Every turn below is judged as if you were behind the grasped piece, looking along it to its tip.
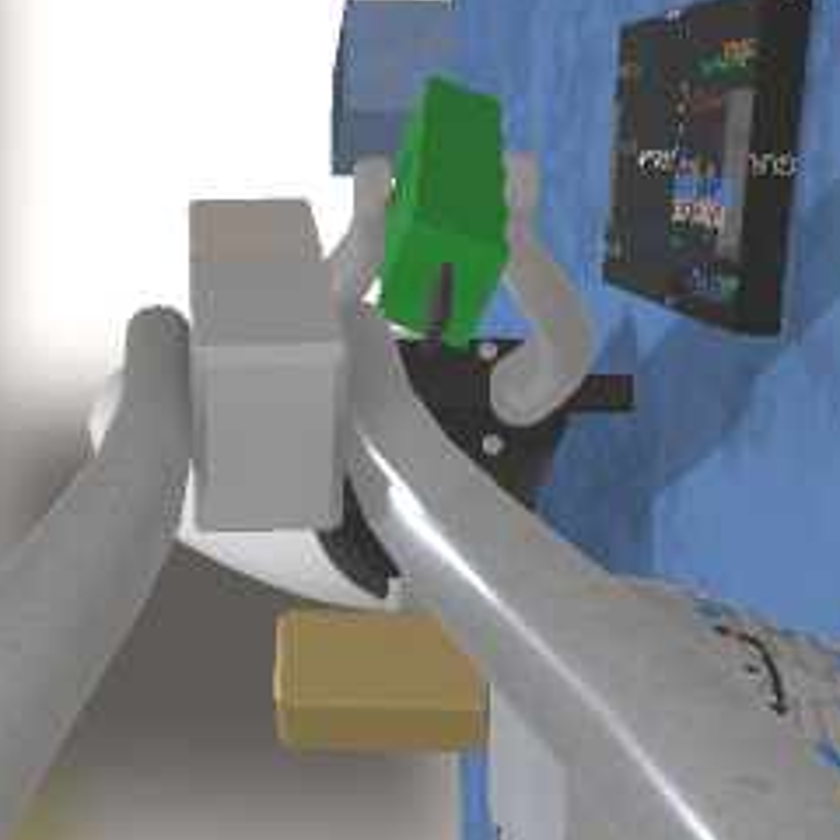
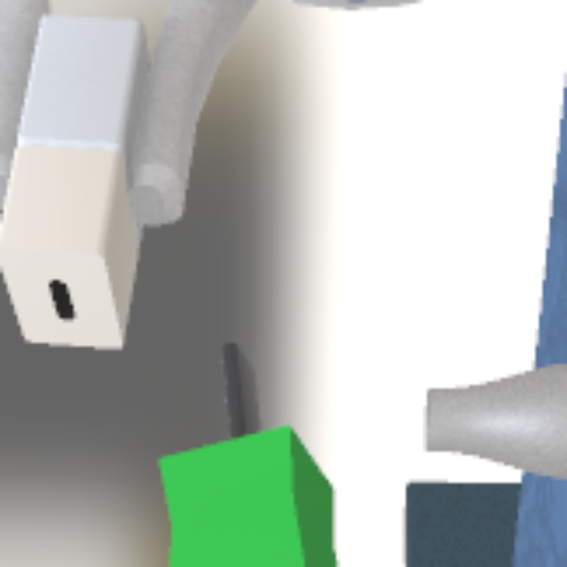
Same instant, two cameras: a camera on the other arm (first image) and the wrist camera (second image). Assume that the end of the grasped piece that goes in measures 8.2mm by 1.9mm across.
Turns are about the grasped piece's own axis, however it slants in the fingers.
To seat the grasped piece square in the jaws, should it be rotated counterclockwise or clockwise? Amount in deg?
21° clockwise

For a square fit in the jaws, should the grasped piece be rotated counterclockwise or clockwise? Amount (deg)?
21° clockwise
